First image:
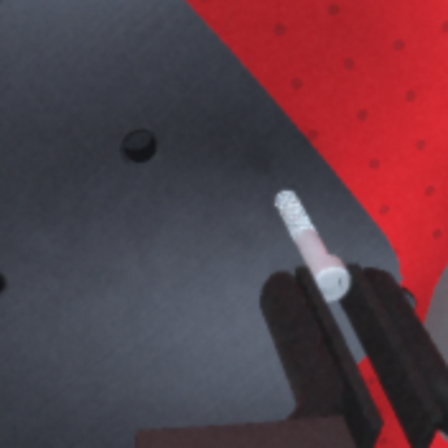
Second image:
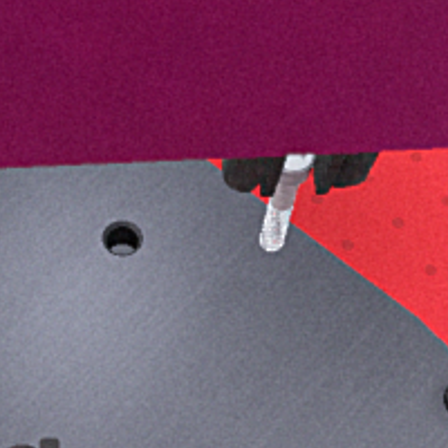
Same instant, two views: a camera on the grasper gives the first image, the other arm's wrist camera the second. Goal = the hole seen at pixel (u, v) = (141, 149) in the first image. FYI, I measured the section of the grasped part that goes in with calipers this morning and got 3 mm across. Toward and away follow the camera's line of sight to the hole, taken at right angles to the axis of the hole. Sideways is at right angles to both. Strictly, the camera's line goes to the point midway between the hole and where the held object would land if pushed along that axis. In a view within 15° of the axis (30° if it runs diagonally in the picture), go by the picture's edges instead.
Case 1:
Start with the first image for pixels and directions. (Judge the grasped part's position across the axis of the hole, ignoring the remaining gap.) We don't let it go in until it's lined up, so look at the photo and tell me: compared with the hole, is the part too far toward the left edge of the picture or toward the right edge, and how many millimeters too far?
Toward the right edge, 13.6 mm
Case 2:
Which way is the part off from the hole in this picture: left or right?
right
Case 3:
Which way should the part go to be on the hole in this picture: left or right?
left
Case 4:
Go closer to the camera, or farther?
Closer.
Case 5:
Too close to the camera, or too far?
Too far.
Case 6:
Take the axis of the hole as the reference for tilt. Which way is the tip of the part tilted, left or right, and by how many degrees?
Right, 3 degrees
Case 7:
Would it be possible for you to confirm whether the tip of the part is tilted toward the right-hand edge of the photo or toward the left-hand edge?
It is tilted toward the right-hand edge.
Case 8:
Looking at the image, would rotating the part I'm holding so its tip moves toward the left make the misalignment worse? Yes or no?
No
